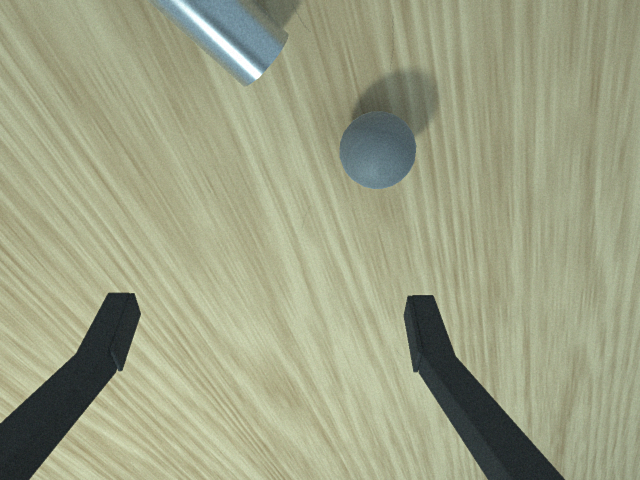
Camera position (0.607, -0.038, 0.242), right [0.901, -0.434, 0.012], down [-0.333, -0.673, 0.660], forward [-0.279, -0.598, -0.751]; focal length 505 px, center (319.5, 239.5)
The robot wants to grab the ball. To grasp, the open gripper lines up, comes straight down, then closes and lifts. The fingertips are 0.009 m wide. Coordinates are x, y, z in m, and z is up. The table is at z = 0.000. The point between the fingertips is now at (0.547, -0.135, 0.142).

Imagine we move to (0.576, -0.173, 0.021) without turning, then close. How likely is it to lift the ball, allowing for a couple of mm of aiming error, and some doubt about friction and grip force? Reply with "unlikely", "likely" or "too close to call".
likely

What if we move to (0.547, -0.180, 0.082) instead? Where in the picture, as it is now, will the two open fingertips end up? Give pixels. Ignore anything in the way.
(241, 261) and (420, 263)

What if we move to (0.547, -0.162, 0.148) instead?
(189, 367) and (436, 369)

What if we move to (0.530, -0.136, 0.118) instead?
(118, 265) and (350, 267)
